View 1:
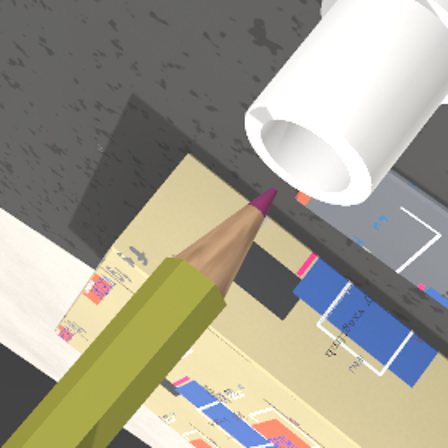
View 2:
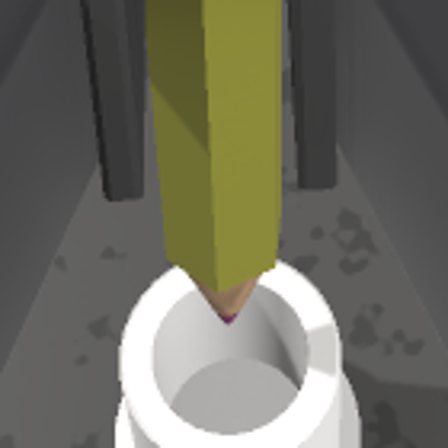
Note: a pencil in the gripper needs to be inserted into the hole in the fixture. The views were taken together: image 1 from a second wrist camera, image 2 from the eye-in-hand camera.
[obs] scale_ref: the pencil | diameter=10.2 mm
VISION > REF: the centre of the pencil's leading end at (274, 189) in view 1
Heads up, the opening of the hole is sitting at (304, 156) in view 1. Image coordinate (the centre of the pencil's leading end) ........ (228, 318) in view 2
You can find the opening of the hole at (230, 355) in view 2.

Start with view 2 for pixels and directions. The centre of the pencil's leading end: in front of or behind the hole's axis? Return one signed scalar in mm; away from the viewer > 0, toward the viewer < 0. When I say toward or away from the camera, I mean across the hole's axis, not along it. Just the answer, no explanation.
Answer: 1.1
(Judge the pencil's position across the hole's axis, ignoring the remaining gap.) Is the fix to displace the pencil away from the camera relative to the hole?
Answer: No
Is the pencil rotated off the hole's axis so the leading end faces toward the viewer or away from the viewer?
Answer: toward
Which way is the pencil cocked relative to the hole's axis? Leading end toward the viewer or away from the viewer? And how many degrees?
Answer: toward, 3°
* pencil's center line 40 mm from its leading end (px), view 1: (81, 414)
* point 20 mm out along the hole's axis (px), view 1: (215, 268)
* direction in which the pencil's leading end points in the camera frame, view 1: [0.66, -0.74, 0.13]
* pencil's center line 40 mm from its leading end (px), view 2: (218, 90)
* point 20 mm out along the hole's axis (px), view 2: (222, 269)
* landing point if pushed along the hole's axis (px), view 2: (230, 342)
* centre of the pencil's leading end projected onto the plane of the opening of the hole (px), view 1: (299, 158)
